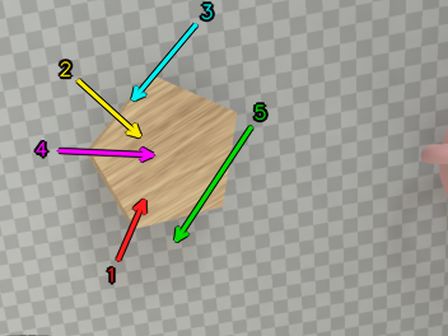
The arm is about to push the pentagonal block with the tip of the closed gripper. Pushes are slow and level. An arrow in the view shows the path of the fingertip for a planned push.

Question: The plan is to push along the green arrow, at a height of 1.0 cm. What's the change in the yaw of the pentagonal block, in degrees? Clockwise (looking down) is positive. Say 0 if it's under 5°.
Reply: 20

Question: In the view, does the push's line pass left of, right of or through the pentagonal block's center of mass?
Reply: Right of it

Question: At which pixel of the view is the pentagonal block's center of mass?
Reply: (159, 156)

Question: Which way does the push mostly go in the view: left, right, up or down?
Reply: down
